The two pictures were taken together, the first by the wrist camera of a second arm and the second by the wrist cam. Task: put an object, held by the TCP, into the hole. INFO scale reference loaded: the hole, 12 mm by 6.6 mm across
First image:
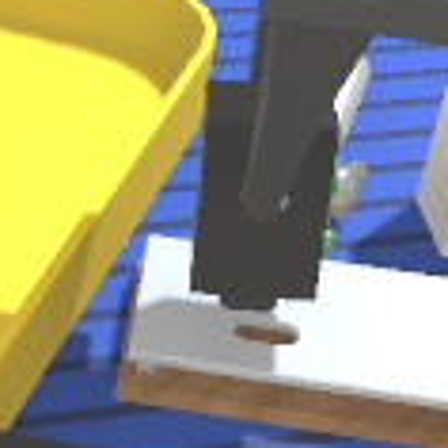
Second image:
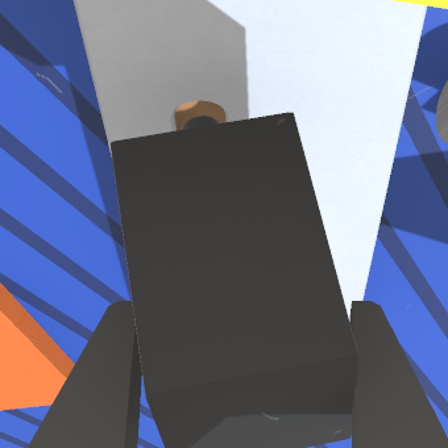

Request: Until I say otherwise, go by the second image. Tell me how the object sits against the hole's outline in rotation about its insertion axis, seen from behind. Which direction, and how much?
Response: Counterclockwise, 2 degrees
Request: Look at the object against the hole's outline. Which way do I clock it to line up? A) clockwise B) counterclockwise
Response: A
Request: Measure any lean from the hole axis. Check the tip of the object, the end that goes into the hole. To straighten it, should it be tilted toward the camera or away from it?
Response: Toward the camera
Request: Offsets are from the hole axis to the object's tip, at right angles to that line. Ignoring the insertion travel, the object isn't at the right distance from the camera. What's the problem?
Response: It's too close to the camera.
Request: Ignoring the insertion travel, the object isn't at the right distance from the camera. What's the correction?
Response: Move it farther from the camera.
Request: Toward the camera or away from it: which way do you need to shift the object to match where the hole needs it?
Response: Away
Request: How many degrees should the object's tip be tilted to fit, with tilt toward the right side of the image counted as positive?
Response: 8°
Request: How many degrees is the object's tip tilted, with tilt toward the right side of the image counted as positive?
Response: -8°
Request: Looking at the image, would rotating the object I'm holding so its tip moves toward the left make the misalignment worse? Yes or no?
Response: Yes
